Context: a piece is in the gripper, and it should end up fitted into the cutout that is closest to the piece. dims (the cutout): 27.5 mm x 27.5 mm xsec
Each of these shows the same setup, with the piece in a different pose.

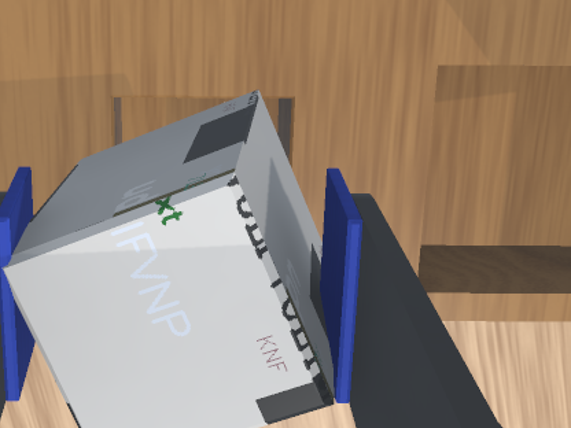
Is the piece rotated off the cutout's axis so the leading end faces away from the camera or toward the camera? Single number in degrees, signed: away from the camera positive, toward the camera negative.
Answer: 3

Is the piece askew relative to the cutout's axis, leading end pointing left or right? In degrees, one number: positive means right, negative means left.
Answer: 8

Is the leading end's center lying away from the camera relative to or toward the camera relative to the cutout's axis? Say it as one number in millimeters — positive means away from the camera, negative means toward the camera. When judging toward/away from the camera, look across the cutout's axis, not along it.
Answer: -2

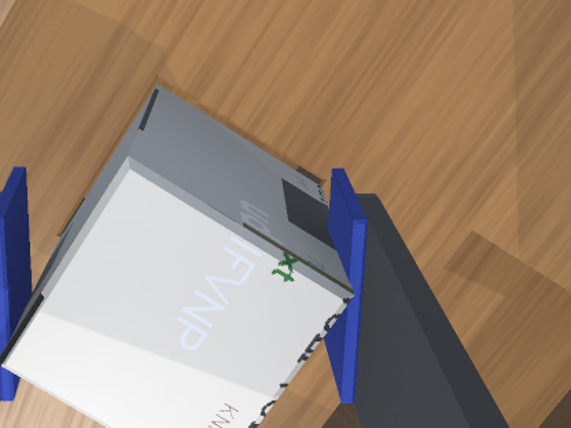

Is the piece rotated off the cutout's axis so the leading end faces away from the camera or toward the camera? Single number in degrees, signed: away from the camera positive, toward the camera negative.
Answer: 0

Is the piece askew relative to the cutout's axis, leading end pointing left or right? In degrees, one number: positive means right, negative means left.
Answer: 0

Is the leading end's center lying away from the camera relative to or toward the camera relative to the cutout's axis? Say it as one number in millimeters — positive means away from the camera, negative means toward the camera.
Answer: 0

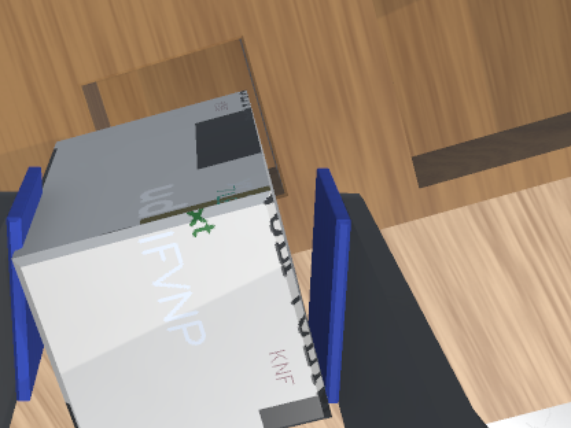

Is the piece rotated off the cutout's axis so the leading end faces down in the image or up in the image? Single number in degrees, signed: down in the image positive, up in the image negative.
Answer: -5

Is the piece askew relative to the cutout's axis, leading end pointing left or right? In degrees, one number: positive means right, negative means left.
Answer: -1

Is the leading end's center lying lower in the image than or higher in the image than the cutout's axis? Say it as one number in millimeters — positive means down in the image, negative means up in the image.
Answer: 3

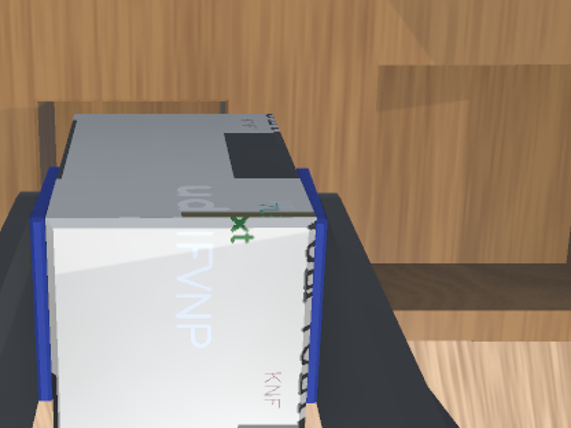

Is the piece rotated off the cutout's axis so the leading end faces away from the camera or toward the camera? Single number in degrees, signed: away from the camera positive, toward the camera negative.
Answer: -2

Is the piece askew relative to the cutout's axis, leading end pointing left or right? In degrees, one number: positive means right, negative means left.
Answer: -2

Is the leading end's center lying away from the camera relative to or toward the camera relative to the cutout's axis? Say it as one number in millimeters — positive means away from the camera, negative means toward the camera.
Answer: -1

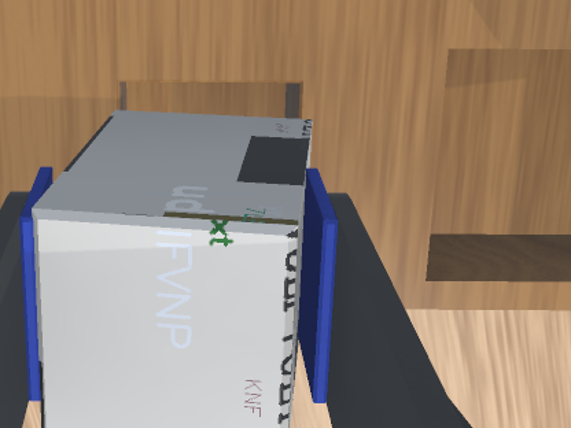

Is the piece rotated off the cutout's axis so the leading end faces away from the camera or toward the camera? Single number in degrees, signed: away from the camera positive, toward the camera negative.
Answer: 2

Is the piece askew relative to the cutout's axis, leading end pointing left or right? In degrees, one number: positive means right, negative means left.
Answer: 9

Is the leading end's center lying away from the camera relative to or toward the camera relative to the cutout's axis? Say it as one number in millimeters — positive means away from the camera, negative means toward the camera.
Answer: 0

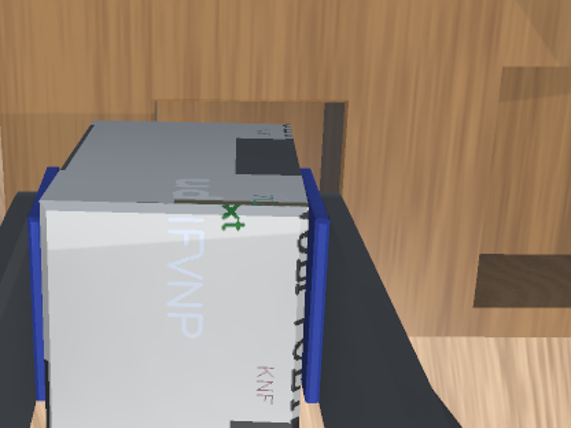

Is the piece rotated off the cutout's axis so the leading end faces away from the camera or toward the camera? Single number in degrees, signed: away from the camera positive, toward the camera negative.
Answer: 6

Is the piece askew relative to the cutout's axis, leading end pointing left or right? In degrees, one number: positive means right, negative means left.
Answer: 3

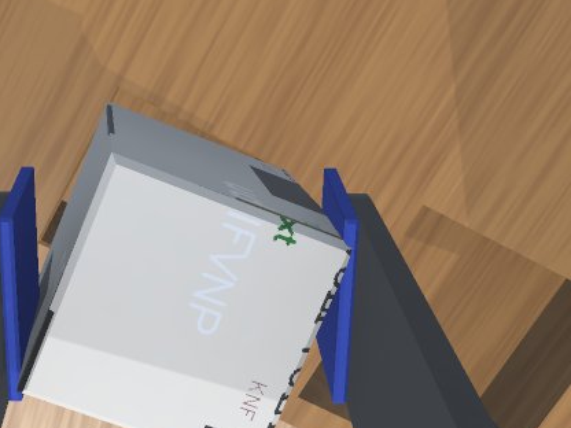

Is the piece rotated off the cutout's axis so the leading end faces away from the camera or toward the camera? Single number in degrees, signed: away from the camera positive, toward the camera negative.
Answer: 8

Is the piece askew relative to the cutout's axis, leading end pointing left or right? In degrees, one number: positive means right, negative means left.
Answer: -4

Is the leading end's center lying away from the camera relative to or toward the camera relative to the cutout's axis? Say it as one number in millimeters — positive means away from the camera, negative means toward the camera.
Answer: -2

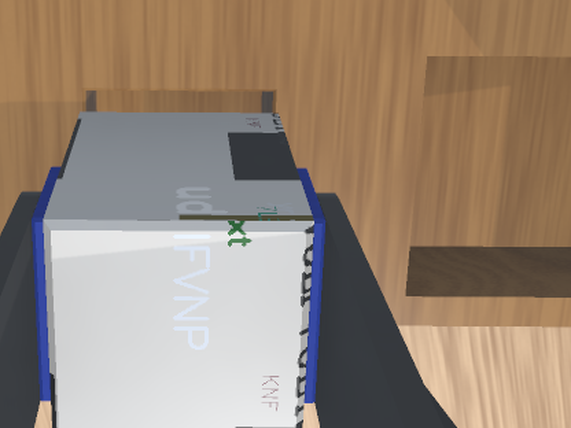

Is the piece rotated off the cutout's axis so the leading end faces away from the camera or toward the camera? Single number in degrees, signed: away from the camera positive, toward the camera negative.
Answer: 0

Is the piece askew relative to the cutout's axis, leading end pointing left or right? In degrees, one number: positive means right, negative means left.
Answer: 0

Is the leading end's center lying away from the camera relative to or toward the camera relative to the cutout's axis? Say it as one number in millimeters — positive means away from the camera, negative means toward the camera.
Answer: 0
